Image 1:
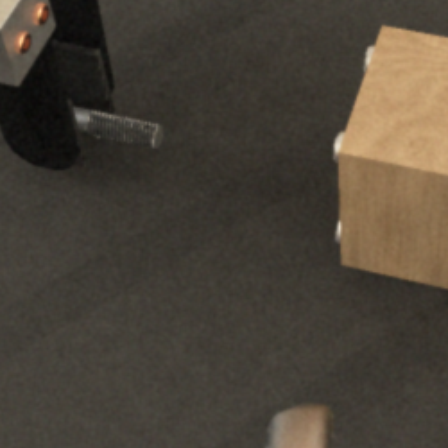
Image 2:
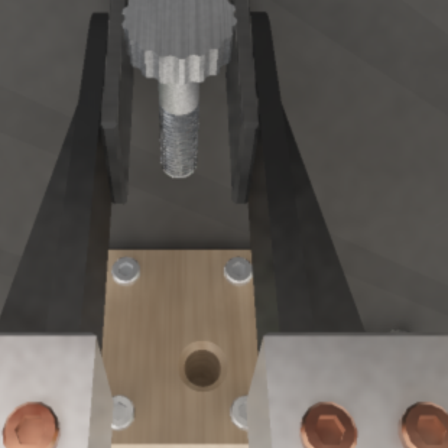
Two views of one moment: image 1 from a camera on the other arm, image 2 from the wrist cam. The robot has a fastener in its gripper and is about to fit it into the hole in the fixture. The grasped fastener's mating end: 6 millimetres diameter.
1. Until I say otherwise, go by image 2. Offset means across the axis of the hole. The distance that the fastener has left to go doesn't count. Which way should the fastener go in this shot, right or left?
It should go right.
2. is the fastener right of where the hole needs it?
no
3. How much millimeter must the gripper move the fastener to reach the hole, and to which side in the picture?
5.5 mm to the right
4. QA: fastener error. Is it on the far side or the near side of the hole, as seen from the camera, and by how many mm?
Far side, 16.7 mm
